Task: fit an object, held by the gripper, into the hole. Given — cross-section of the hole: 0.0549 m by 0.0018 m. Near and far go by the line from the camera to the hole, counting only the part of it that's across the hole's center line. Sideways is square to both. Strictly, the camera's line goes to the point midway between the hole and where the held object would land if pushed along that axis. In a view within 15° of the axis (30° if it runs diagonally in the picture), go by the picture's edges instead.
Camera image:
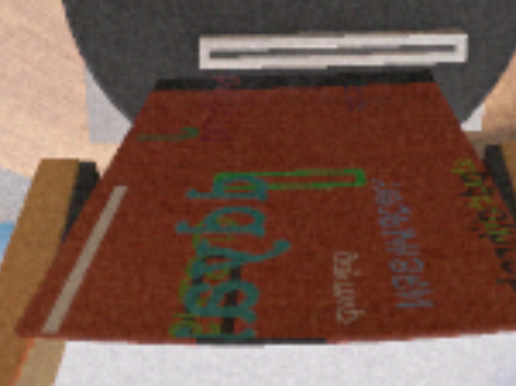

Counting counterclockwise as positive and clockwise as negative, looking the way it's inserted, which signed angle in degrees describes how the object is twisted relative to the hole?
2°
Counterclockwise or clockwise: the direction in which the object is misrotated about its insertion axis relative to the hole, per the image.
counterclockwise
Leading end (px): [293, 76]
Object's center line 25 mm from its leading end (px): [292, 120]
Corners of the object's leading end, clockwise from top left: [165, 78], [421, 69], [421, 73], [165, 82]
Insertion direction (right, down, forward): [-0.04, -0.19, 0.98]
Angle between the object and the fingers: 23°
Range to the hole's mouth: 16.7 cm
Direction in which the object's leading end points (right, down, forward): [0.06, -0.21, 0.98]
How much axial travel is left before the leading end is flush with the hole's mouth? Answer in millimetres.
Can't tell exactly from this far: about 5 to 23 mm. A closer look would help.
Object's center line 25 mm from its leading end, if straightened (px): [308, 118]
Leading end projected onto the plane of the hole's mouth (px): [286, 57]
